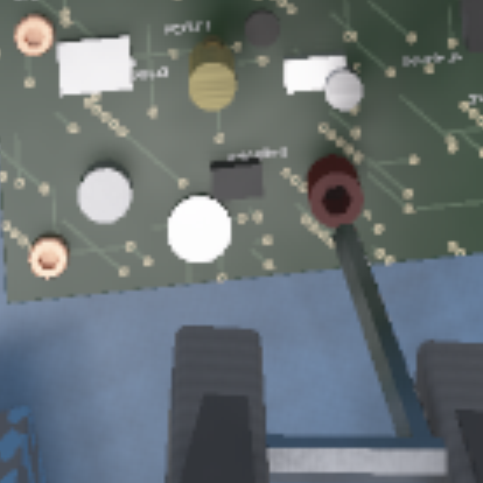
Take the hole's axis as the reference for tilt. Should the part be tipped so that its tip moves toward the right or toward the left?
Its tip should move toward the right.
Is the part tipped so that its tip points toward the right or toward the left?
Its tip points toward the left.
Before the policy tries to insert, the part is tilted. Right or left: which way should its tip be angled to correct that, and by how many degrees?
Right, 3 degrees
